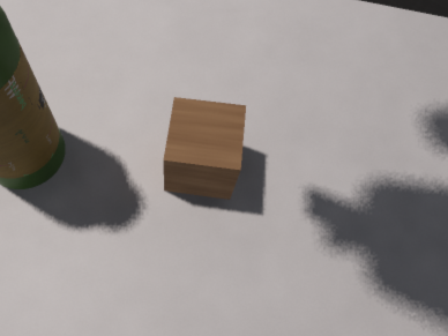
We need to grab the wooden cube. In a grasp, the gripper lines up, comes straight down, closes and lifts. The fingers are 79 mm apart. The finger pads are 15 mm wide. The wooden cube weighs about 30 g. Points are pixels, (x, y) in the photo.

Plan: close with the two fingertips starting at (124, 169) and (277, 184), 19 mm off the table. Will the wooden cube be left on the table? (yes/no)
no
